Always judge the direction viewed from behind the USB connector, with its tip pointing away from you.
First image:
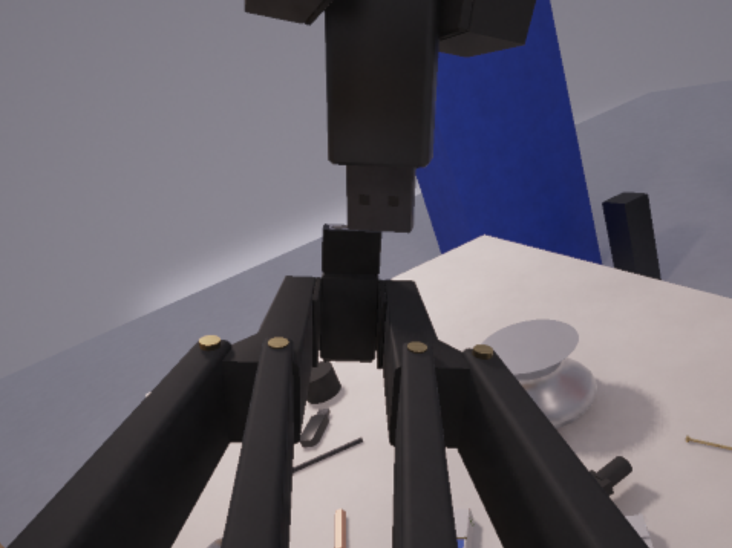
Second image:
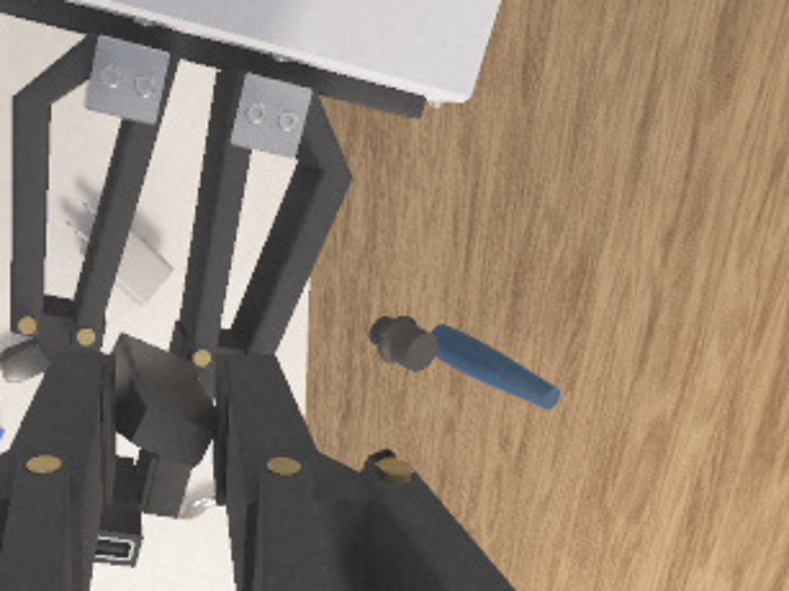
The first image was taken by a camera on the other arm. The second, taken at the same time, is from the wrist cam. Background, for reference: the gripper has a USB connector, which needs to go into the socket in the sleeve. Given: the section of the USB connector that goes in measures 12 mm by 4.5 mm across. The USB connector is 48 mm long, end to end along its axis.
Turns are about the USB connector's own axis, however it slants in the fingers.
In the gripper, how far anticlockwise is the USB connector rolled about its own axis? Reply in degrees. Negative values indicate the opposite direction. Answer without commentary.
-25
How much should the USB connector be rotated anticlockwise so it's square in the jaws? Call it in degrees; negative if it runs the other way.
25
